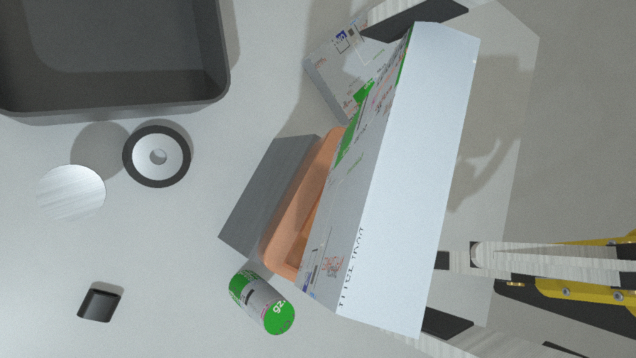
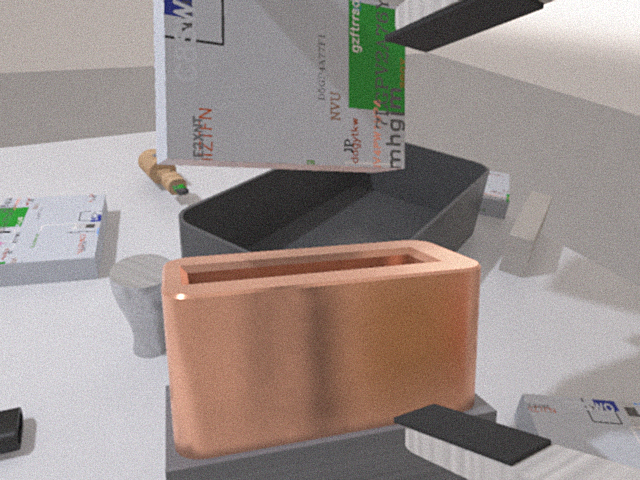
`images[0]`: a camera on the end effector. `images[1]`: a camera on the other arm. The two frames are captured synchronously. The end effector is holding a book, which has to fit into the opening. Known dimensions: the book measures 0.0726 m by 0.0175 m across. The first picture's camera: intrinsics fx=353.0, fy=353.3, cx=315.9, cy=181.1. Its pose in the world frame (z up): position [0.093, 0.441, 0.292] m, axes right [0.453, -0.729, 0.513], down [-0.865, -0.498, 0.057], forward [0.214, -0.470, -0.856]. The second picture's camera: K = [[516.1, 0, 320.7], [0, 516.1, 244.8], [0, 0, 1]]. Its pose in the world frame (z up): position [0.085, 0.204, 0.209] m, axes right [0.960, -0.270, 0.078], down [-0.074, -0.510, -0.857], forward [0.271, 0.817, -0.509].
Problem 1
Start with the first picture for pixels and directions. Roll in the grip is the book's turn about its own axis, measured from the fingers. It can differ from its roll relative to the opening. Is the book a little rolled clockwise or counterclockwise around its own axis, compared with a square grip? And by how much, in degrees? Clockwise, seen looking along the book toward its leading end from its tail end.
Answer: clockwise, 21°
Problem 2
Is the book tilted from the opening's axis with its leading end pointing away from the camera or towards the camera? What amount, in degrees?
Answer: away, 5°
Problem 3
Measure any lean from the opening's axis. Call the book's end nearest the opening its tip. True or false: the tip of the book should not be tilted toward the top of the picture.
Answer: False
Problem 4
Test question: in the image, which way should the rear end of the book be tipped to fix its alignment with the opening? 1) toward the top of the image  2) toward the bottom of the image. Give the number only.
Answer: 2
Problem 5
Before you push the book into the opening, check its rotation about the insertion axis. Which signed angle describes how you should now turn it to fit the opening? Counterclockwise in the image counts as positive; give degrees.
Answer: -9°
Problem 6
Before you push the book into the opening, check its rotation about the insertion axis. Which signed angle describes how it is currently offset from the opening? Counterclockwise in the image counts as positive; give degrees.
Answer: +9°
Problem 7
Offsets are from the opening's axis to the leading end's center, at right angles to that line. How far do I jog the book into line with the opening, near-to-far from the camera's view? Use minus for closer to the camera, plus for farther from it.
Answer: +7 mm
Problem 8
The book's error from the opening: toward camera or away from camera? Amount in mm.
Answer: Toward camera, 7 mm.
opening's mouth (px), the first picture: (330, 212)
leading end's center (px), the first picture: (333, 216)
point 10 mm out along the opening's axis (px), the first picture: (335, 211)
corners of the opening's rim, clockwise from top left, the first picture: (345, 150), (370, 165), (315, 278), (286, 263)
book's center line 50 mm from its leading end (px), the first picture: (361, 197)
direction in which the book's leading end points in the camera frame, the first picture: [-0.14, 0.23, 0.96]
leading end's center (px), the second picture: (287, 166)
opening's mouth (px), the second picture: (311, 263)
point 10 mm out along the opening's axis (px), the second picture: (310, 231)
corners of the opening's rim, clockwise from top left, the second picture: (186, 266), (408, 248), (434, 260), (188, 282)
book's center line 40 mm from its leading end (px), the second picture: (286, 30)
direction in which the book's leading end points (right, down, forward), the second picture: [0.00, 1.00, 0.06]
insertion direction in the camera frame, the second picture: [0.02, 0.98, 0.21]
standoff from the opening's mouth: 29 mm
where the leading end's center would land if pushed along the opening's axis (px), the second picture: (289, 261)
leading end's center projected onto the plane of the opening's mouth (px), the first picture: (318, 217)
